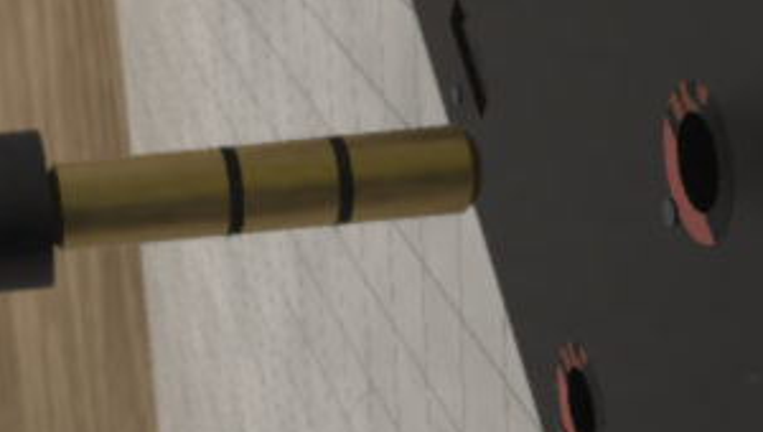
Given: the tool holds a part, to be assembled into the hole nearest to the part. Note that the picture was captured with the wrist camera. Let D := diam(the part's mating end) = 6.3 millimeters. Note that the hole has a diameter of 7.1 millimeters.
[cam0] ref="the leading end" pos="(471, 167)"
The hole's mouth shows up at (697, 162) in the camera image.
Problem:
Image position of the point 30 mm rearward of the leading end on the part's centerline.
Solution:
(44, 208)

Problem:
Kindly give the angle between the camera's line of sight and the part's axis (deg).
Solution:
73 degrees

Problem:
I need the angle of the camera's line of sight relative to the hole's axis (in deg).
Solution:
70 degrees

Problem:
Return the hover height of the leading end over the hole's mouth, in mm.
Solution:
13.7 mm

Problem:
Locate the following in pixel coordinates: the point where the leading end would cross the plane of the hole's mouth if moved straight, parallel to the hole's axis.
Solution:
(673, 140)

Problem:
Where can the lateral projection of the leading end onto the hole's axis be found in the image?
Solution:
(489, 190)

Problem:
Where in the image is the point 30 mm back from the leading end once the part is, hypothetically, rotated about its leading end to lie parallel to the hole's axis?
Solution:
(45, 225)

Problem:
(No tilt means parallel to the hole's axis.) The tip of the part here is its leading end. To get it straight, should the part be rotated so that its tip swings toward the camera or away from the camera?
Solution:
Toward the camera

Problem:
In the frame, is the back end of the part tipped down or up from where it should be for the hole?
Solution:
up

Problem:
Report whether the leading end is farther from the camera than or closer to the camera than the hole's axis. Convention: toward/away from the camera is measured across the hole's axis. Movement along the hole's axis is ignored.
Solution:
farther

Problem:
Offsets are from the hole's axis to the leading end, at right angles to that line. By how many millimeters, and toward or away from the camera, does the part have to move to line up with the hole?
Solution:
3.7 mm toward the camera.

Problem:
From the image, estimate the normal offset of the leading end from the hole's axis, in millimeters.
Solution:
4.1 mm
